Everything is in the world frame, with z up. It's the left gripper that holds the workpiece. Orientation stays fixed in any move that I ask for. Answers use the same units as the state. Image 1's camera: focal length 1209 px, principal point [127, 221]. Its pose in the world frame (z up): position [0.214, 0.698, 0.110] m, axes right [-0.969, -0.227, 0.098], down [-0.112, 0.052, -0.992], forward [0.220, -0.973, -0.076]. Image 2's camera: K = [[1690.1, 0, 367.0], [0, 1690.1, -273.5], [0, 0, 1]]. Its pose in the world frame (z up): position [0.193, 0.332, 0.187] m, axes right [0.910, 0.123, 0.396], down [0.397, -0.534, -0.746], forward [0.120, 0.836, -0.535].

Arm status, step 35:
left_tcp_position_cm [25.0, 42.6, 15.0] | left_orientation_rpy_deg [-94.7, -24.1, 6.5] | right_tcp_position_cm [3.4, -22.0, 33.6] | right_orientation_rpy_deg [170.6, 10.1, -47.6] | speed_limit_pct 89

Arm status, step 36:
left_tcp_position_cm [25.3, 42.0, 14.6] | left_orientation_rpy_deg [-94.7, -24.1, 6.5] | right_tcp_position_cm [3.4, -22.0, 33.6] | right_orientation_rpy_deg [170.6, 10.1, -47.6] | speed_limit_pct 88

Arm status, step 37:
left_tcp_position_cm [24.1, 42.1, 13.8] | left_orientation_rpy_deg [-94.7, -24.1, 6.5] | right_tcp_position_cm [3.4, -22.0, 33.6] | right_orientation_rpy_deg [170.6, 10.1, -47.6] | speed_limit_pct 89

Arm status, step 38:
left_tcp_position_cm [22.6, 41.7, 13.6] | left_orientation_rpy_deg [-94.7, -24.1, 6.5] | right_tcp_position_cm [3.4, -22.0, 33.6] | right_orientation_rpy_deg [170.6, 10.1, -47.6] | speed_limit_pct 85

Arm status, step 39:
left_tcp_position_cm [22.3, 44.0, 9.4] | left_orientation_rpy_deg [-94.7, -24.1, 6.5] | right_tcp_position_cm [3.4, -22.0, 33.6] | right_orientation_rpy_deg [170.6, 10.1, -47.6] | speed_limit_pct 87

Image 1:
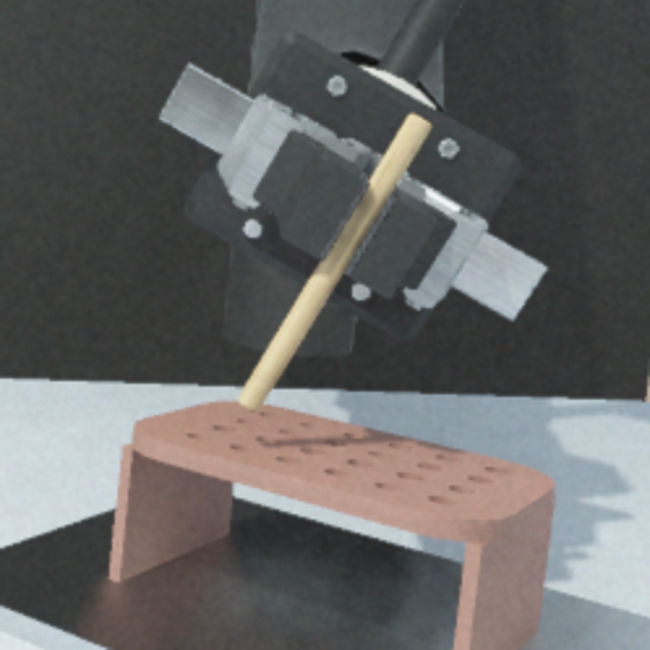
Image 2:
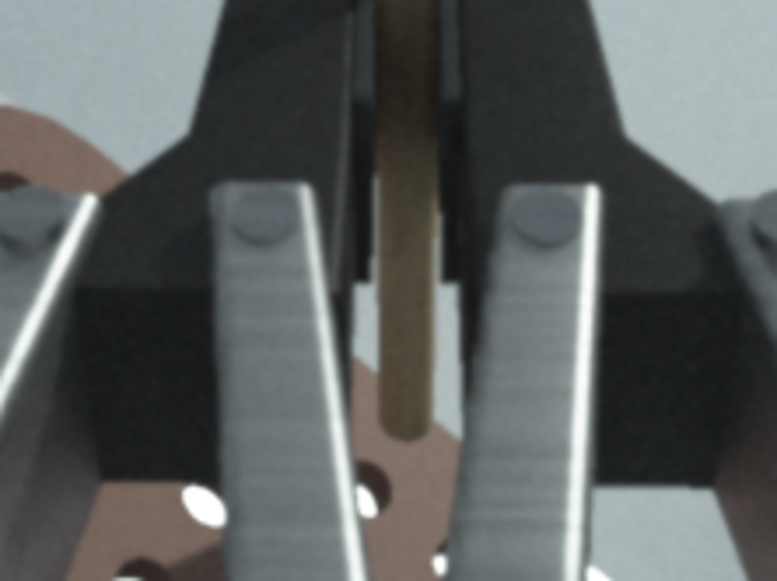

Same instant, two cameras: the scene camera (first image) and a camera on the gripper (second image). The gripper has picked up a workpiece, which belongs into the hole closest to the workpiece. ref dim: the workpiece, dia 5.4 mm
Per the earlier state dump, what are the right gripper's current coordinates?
[3.4, -22.0, 33.6]
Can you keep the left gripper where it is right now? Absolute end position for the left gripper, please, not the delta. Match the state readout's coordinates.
[22.3, 44.0, 9.4]
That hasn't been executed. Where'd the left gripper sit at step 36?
[25.3, 42.0, 14.6]
